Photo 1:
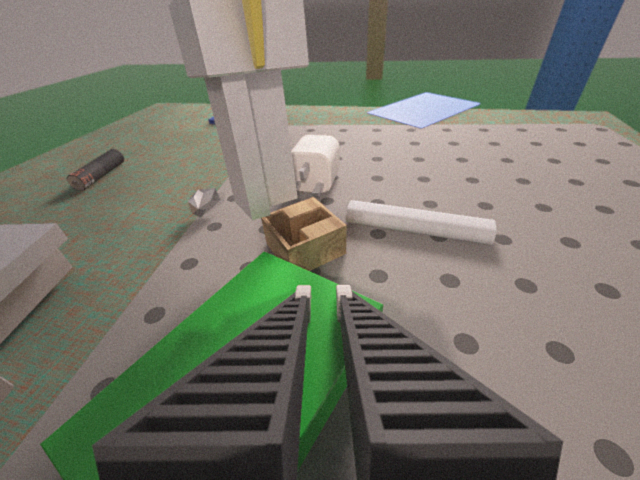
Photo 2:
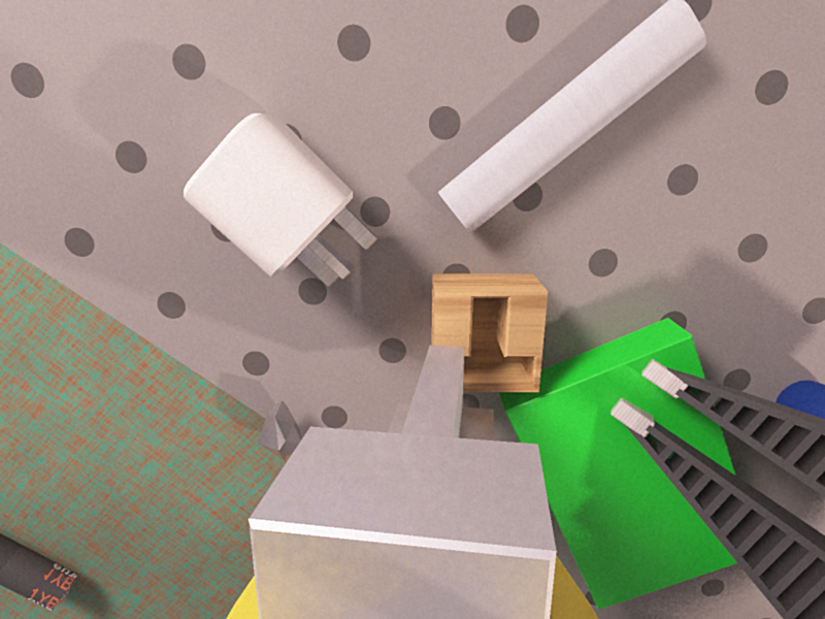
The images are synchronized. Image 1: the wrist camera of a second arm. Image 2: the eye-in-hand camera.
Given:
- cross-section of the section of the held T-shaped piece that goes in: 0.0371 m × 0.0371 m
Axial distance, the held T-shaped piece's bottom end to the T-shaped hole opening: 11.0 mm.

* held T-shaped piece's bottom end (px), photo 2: (445, 390)
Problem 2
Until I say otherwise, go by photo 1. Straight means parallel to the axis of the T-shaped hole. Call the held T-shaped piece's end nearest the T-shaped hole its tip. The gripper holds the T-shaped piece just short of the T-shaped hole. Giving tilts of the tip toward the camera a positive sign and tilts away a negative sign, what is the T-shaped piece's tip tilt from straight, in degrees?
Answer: +8.6°
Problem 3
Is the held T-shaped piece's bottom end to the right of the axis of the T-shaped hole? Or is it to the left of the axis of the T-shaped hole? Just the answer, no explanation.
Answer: left
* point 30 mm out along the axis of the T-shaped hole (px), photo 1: (297, 181)
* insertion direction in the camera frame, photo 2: [0.00, -0.33, 0.94]
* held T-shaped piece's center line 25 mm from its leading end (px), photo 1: (262, 166)
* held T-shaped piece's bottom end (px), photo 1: (269, 202)
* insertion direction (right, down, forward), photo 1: [0.05, 0.77, 0.63]
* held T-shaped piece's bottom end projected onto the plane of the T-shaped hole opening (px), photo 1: (271, 216)
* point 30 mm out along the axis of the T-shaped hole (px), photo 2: (501, 377)
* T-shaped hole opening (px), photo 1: (302, 220)
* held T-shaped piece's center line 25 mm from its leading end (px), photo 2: (440, 422)
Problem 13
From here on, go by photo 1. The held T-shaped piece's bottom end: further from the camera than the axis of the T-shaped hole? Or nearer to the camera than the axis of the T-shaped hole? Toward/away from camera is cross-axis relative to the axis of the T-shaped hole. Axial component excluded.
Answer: further
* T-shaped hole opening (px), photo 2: (488, 343)
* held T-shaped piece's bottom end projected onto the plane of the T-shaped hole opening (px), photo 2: (444, 377)
